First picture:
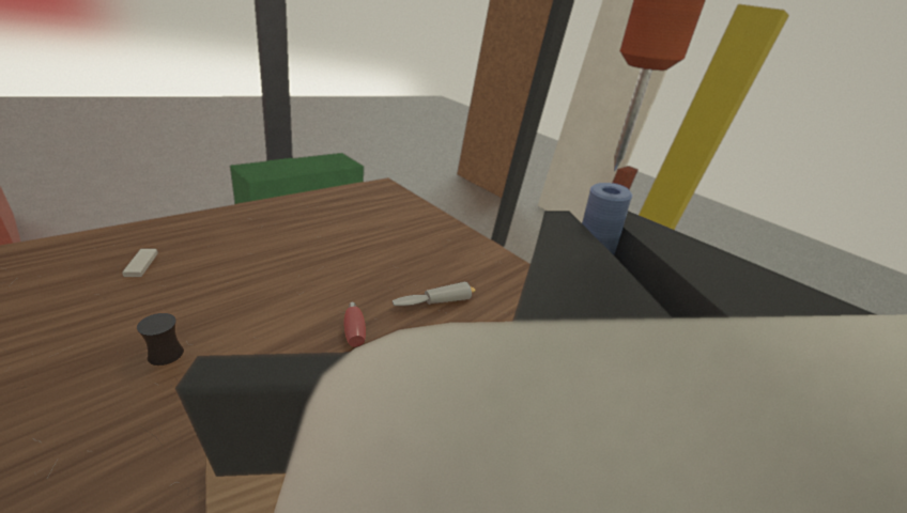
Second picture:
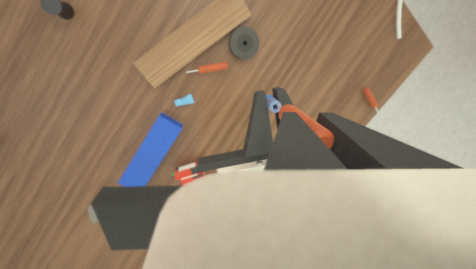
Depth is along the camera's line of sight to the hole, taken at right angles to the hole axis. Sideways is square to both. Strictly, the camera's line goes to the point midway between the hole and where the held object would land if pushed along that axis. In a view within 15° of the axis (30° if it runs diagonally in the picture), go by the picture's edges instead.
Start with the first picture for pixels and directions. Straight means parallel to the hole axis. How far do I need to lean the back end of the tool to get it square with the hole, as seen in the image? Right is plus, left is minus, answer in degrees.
-2°
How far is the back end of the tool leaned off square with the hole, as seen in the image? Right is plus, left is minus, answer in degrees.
2°
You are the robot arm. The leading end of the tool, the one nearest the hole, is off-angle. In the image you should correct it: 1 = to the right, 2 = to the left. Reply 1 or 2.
1
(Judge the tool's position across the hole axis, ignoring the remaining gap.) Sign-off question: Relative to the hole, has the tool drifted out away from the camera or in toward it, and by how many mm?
Out away from the camera, 2.5 mm
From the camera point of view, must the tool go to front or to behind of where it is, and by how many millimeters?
To front, 2.5 mm
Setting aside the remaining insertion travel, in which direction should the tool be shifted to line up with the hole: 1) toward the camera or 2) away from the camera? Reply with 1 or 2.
1
